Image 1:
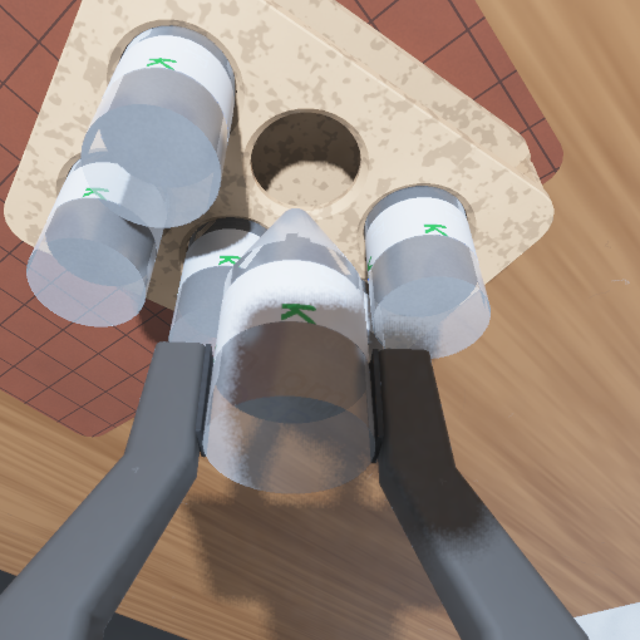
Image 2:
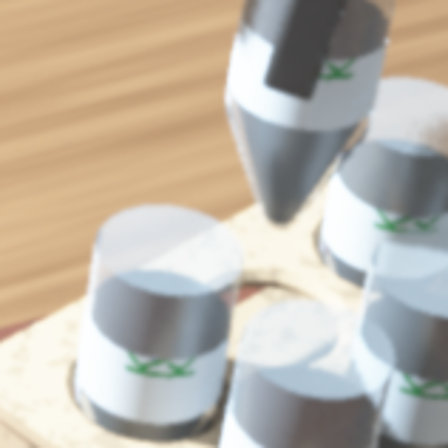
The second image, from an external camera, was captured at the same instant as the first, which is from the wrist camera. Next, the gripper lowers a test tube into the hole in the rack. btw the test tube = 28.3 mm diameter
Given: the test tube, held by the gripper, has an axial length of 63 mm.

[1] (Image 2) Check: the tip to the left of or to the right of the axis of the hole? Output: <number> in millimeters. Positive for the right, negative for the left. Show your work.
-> Tip at (279, 218), hole at (272, 316)
Gap along the axis ≈ 25.9 mm
Pushed straight in, it lands at (260, 319)
Its miss has a component of 11.5 px to the left
Scale that way ≈ 4.88 px/mm
Offset = 11.5 / 4.88 = 2.4 mm
=> -2.4
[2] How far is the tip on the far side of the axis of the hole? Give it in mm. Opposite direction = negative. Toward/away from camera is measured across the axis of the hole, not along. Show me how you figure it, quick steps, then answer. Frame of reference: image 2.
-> Image 2: tip at (279, 218), hole at (272, 316)
Image 1: tip at (295, 221), hole at (305, 168)
Let g be the gap along the axis, d the offset away from image 2's camera, and s the offset to the right in image 2
s ≈ -2.4 mm
In image 2 it looks 19.3 mm out along the axis: 0.79 g + 0.61 d = 19.3
In image 1 it looks -2.1 mm across the axis (right is positive): 1.0 d + 0.02 s = -2.1
Solving: g = 26.0 mm, d = -2.1 mm
=> -2.1
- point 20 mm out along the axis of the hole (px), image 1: (304, 214)
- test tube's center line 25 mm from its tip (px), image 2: (298, 115)
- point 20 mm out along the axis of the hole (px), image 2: (287, 238)
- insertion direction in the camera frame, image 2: [-0.10, 0.80, 0.59]
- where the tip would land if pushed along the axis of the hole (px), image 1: (297, 160)
